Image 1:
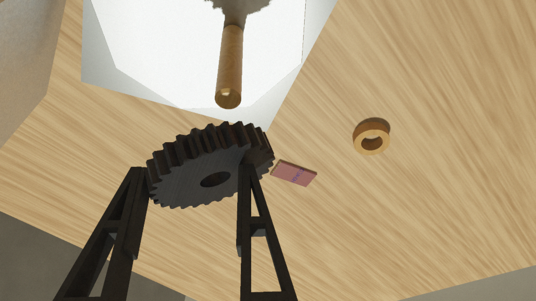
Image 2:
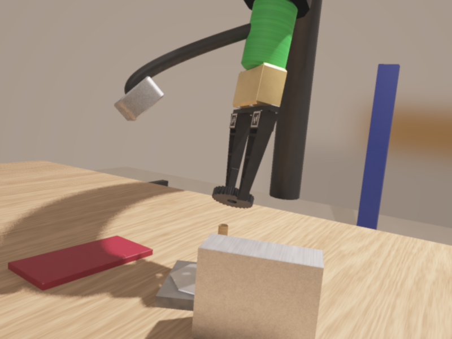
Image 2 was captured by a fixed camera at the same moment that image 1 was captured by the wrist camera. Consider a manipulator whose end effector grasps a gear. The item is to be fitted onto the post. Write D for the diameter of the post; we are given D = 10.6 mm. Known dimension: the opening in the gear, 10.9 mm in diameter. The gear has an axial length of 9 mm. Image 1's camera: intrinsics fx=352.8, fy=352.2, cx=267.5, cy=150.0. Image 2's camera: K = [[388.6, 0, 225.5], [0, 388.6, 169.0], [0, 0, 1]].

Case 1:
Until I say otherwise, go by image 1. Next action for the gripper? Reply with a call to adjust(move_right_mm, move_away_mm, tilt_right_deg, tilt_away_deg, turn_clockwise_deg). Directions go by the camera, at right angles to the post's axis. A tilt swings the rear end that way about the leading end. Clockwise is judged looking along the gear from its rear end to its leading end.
adjust(5.2, -6.0, -22, -14, 0)
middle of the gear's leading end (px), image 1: (208, 158)
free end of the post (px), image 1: (227, 101)
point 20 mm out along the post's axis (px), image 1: (225, 136)
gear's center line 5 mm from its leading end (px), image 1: (212, 170)
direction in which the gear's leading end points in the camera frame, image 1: [-0.36, -0.83, 0.41]
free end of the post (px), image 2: (223, 224)
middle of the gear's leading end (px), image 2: (232, 201)
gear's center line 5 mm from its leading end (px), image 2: (233, 196)
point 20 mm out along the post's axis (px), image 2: (225, 205)
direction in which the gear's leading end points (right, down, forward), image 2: [-0.23, 0.91, -0.35]
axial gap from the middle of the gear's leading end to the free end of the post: 26 mm
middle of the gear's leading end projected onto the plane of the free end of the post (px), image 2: (229, 225)
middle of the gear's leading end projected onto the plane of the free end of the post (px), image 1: (213, 111)

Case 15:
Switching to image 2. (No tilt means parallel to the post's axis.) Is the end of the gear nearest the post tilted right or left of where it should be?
left
